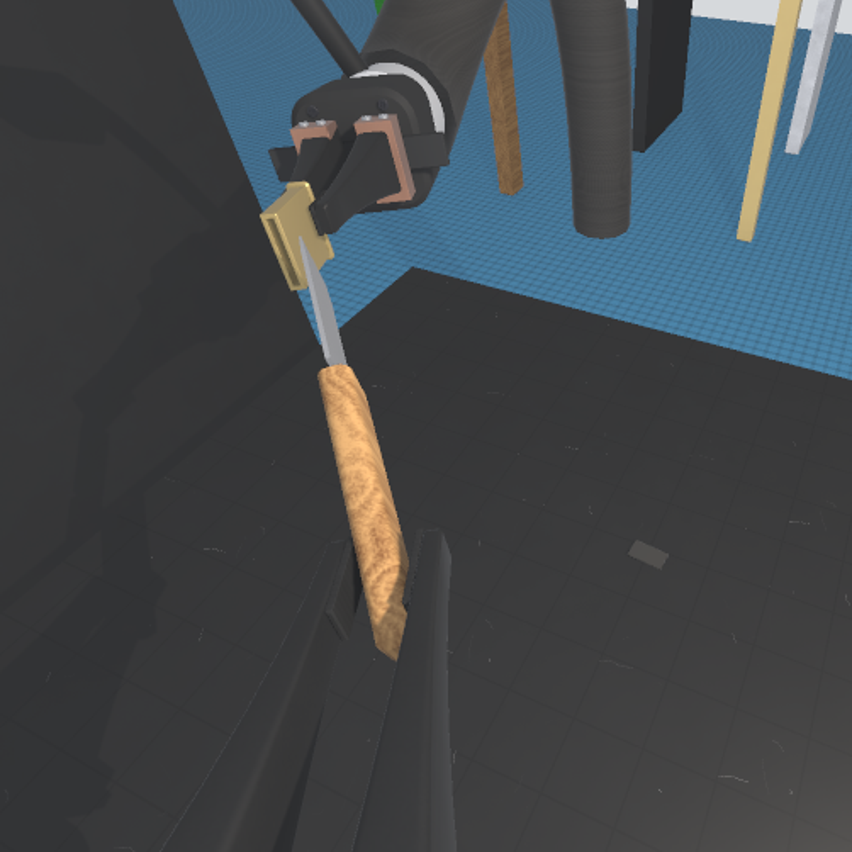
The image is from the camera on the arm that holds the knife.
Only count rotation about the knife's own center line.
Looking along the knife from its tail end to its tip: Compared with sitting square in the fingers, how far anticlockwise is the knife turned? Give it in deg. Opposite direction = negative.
-3.0
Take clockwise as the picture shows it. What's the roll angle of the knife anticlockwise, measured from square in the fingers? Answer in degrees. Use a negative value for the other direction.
-3.0
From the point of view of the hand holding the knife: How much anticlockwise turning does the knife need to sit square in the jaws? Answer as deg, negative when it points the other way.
+3.0
